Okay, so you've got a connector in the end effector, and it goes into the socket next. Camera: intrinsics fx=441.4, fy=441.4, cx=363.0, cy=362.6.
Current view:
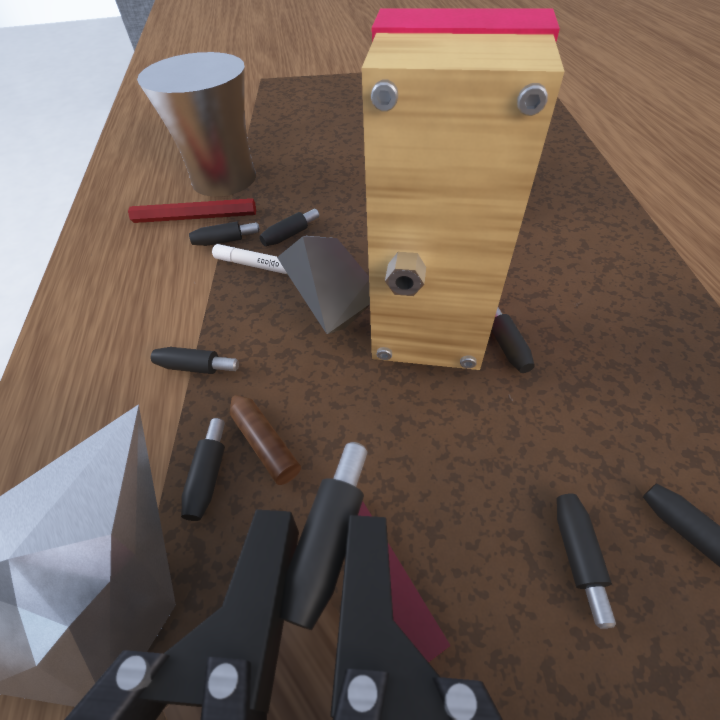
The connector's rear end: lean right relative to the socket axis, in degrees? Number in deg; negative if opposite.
-8

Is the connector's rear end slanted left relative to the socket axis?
yes

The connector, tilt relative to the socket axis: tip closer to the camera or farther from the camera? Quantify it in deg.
closer, 2 deg

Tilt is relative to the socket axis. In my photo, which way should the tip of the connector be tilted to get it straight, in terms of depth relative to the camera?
Away from the camera

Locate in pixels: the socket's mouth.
(404, 282)

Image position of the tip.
(357, 446)

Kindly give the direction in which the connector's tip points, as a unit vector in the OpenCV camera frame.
[0.30, -0.77, 0.57]

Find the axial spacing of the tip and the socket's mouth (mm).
59.2 mm

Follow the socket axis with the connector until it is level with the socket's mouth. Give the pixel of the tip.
(388, 280)
